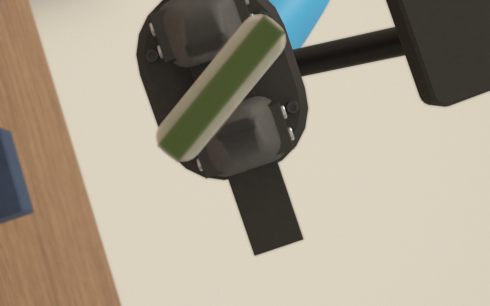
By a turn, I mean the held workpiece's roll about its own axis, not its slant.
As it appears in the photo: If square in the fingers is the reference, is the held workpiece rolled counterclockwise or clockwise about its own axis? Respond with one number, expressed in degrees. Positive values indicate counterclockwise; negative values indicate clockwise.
+32
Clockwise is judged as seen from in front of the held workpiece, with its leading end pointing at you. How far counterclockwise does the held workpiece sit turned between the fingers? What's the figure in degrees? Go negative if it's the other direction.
+32
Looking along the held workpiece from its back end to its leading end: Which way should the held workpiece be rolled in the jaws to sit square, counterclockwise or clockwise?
Counterclockwise
